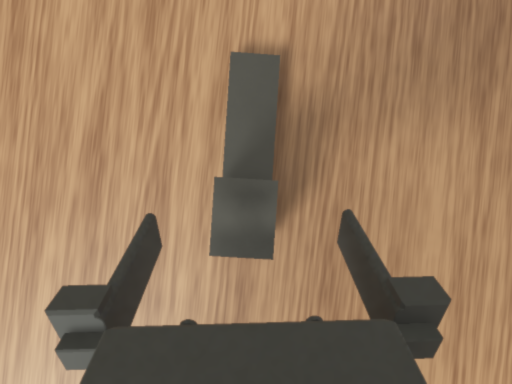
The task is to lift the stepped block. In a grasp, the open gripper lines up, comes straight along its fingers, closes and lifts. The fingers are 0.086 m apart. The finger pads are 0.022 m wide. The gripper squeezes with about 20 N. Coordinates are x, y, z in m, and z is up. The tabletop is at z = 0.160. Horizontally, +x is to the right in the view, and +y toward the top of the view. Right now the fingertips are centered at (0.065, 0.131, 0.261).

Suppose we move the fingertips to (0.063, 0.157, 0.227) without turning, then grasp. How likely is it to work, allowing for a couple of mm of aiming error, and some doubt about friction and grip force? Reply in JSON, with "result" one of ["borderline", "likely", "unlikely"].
{"result": "borderline"}

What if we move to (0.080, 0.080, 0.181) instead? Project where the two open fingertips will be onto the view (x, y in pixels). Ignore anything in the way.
(213, 285) and (325, 282)

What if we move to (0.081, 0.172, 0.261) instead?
(195, 145) and (373, 142)

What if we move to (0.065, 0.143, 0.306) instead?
(114, 212) and (383, 207)

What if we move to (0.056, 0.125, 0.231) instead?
(161, 235) and (309, 232)

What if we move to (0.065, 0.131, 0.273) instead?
(150, 235) and (348, 231)

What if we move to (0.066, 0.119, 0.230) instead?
(177, 245) and (324, 241)

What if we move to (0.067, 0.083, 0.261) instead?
(164, 333) and (344, 328)
